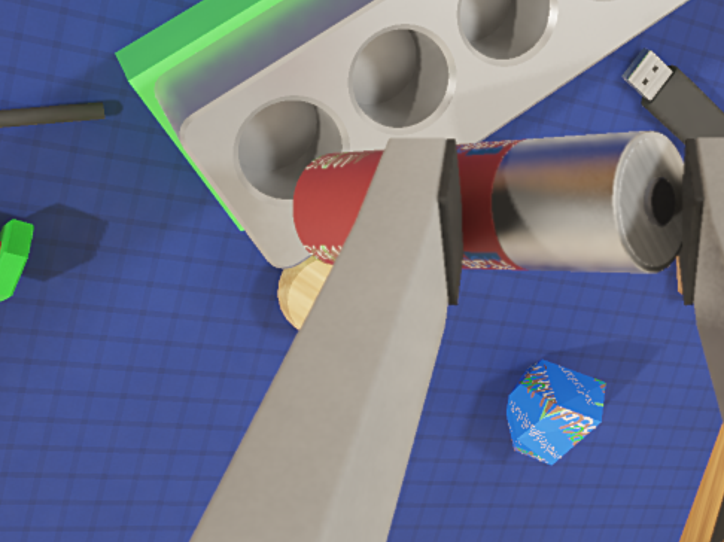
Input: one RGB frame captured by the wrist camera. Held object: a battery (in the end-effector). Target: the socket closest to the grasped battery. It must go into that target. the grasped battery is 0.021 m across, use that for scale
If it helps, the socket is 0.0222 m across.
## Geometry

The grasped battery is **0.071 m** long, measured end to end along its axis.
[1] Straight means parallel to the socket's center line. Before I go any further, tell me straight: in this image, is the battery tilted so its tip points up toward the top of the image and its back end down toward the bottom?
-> No

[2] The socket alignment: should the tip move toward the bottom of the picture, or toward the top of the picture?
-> up

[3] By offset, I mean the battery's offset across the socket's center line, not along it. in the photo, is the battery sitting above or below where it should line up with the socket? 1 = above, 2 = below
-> 2

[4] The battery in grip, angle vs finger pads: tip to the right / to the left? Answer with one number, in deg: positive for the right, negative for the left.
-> -53

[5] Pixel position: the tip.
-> (336,209)

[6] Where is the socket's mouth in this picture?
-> (292,152)

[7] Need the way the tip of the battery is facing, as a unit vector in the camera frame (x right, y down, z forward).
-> [-0.80, 0.02, 0.60]

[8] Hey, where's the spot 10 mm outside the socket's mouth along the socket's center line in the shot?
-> (304,166)

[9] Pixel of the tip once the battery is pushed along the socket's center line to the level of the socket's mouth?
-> (293,157)

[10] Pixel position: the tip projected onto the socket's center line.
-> (336,203)

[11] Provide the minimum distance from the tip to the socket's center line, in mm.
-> 1.1
